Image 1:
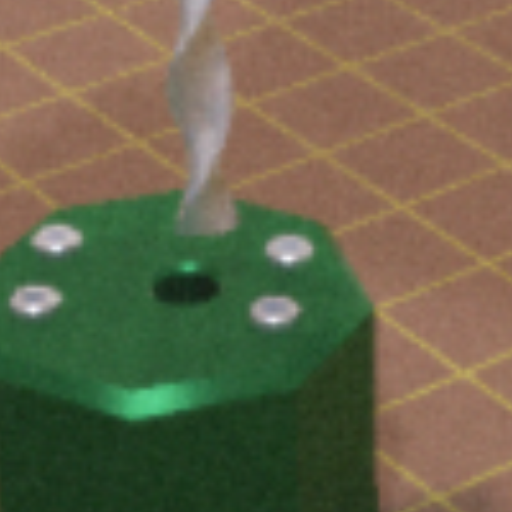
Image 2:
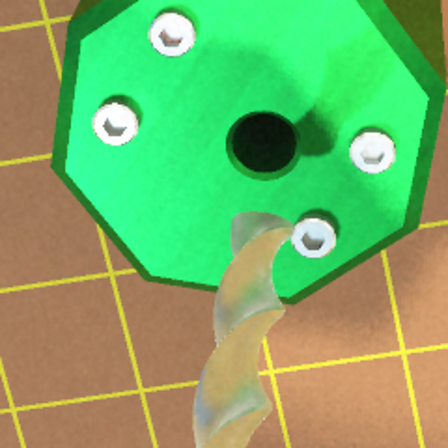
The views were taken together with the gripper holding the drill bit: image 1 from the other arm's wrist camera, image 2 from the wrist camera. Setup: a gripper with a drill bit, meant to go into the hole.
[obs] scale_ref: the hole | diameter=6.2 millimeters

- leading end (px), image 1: (206, 227)
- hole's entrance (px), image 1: (186, 284)
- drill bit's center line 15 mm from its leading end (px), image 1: (198, 81)
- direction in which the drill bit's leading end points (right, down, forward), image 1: [0.01, 0.84, 0.54]
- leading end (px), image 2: (264, 225)
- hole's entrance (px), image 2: (263, 145)
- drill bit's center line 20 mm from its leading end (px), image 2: (245, 334)
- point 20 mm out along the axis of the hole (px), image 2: (247, 241)
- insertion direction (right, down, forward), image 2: [0.04, -0.33, 0.94]
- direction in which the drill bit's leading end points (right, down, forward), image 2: [0.04, -0.33, 0.94]
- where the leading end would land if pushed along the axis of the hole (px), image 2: (270, 186)
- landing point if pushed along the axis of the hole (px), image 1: (210, 305)
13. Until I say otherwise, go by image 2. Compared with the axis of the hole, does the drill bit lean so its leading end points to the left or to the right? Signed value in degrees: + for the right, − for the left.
0
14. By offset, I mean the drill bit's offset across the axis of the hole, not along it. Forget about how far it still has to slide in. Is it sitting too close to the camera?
No
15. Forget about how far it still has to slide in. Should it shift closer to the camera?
Yes
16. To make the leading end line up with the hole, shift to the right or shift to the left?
left
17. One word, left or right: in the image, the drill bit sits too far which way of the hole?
right
